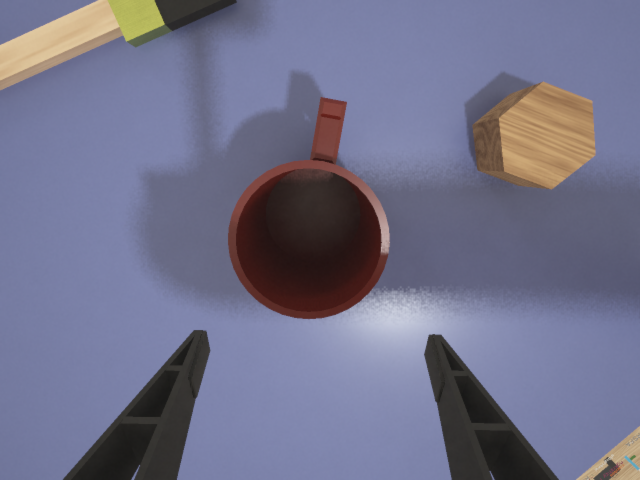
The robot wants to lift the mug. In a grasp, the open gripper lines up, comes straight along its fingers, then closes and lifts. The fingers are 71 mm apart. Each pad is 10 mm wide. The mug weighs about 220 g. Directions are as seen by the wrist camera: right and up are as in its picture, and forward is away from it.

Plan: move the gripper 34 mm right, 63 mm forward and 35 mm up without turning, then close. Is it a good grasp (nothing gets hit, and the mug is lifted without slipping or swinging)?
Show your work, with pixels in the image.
Open fingertips: [315, 235] and [463, 237]
Their height above the table: 88 mm
Way in: clear.
The fingers overlap it by 21 mm from their tips.
Width at the pads: 5 mm
Once gripped, the pads press on it about 10° from head-on.
Weight: about 220 g
Center of mass: [313, 212]
The pads can hold that.
Answer: Yes.

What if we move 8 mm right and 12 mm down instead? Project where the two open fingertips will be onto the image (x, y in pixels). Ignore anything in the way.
[231, 377] and [449, 381]

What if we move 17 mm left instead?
[155, 340] and [373, 344]
